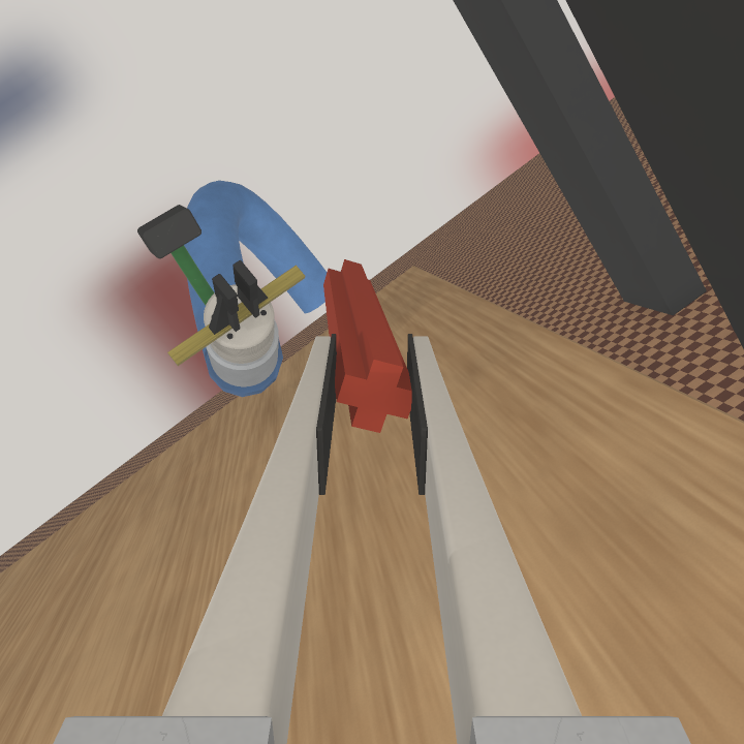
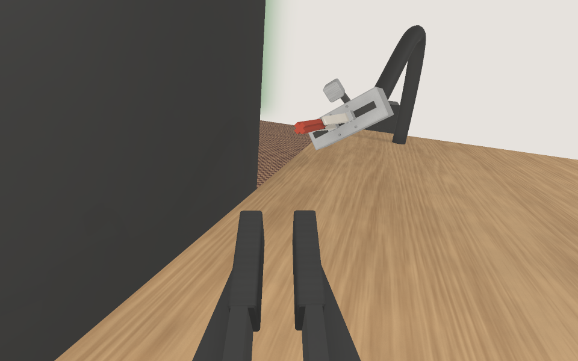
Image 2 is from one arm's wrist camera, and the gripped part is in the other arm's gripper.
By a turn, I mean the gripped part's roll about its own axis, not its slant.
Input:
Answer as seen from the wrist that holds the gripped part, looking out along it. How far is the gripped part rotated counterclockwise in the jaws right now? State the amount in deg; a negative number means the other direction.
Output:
-17
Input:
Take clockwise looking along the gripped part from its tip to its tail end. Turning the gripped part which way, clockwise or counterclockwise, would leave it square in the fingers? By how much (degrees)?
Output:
Clockwise, 17°
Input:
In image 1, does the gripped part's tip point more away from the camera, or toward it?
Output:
Away
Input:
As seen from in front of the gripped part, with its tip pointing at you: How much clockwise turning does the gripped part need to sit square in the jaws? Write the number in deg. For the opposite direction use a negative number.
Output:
+17
